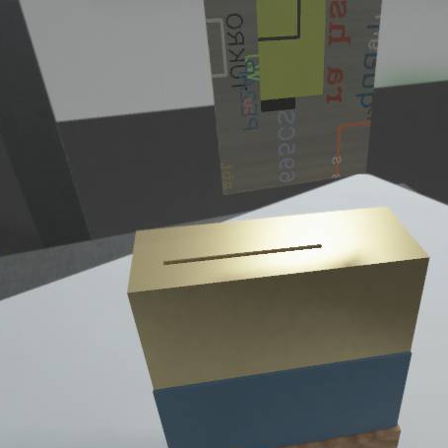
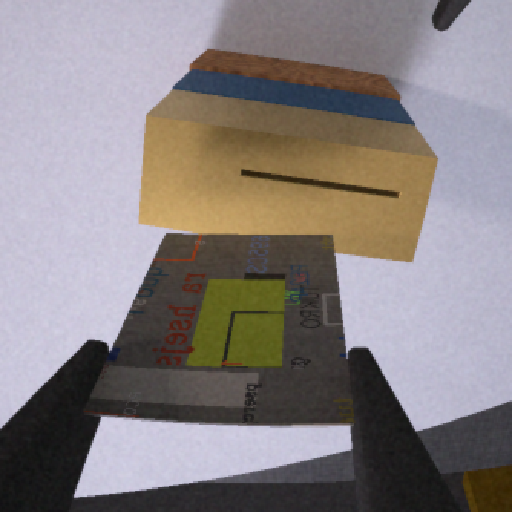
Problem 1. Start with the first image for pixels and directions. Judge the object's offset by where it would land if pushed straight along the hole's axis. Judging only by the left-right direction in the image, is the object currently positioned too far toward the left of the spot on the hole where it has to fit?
No
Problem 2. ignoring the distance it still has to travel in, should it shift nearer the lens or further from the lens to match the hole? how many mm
nearer the lens, 17.2 mm
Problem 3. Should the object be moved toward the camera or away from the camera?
toward the camera
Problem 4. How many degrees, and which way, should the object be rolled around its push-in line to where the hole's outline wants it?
9° clockwise.
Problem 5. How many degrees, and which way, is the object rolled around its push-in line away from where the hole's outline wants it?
9° counterclockwise.
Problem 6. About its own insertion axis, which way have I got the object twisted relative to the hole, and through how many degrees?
Counterclockwise, through 9 degrees.
